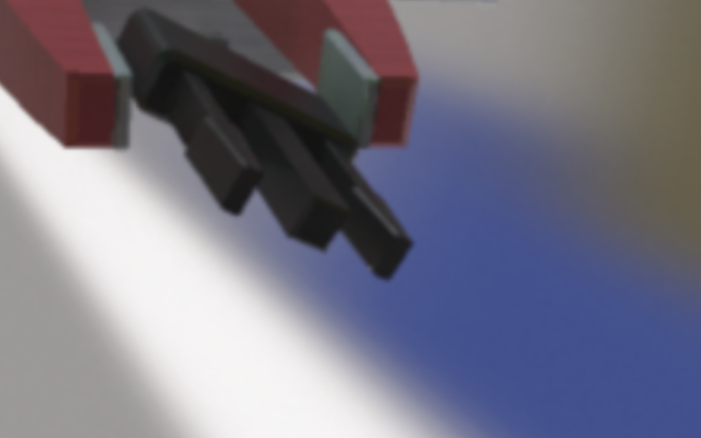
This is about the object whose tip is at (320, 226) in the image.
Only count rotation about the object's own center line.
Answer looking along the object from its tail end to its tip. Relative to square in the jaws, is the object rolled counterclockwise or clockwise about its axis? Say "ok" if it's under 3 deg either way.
Counterclockwise
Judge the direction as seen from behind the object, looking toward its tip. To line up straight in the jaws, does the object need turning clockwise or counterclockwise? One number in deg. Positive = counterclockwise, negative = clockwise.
-25
